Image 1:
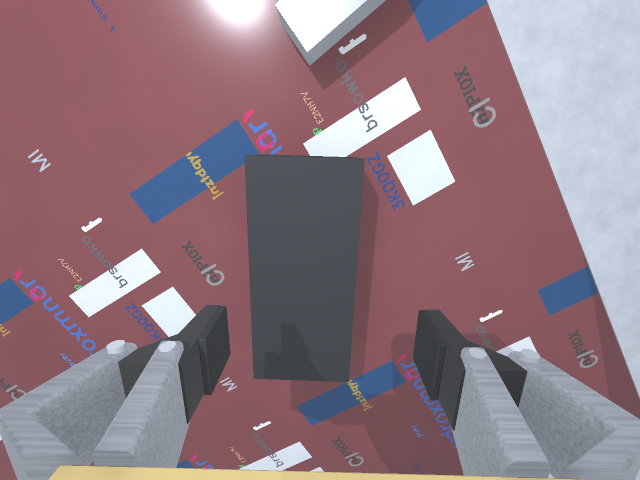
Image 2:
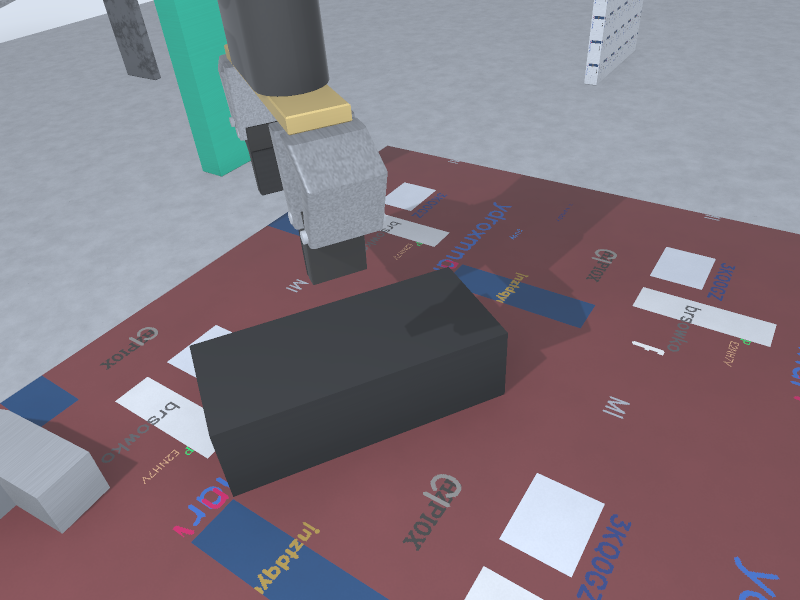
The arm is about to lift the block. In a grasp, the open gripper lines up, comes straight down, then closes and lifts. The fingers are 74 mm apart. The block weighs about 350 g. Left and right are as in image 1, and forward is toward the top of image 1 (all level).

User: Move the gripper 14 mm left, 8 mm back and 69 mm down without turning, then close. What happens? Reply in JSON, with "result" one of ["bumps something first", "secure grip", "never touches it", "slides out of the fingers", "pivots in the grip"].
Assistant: {"result": "secure grip"}

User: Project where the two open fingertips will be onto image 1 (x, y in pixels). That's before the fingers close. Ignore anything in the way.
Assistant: [242, 277] and [360, 279]
